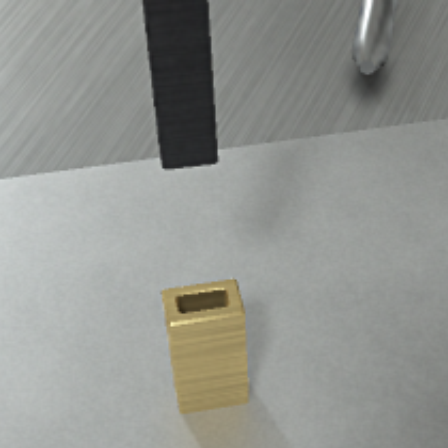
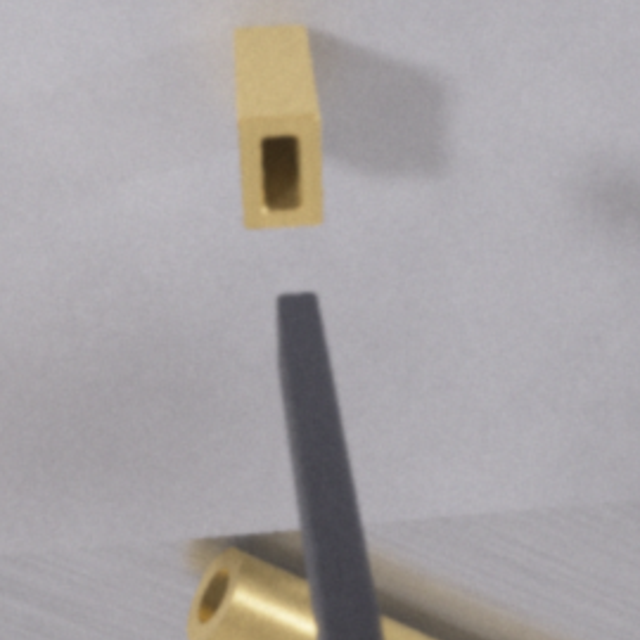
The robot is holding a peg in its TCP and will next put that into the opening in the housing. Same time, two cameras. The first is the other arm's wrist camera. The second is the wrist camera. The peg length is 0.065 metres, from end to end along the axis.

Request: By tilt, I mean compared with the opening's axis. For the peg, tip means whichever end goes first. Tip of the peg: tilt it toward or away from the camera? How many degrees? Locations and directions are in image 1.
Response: Away, 2.1°
